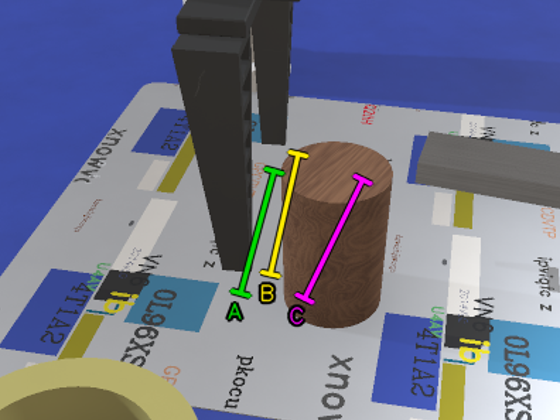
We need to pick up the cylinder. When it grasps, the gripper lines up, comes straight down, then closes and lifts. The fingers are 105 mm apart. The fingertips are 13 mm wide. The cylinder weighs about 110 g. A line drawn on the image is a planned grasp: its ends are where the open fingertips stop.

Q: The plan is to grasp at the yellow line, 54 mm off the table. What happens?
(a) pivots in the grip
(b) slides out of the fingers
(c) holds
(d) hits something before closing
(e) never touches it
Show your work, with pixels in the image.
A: Open fingertips: (270, 274) and (298, 154)
Way in: clear.
The fingers overlap it by 27 mm from their tips.
They meet a corner or a slope.
That's too steep for friction to hold.
Answer: b
